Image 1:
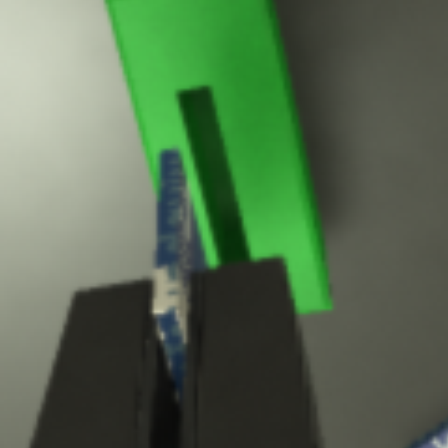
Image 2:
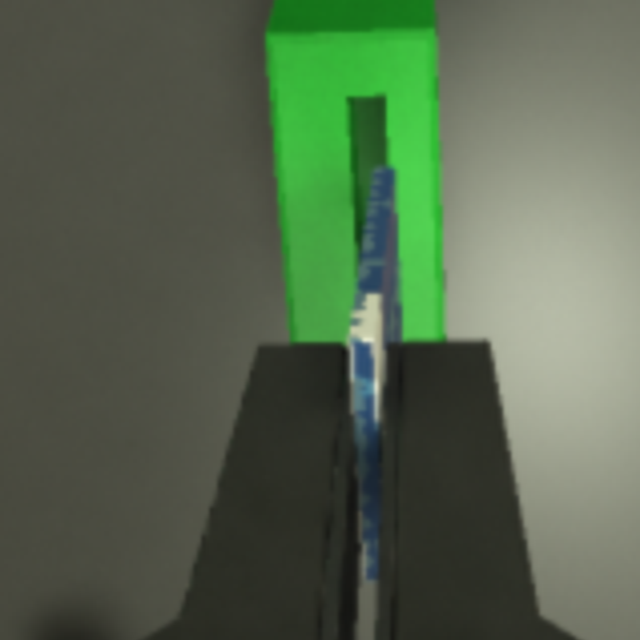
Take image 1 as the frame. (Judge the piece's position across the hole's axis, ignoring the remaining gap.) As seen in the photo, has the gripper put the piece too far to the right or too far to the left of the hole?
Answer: It has put it too far to the left.
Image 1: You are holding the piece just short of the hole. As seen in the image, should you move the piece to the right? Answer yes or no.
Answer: Yes
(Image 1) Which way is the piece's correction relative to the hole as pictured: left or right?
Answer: Right
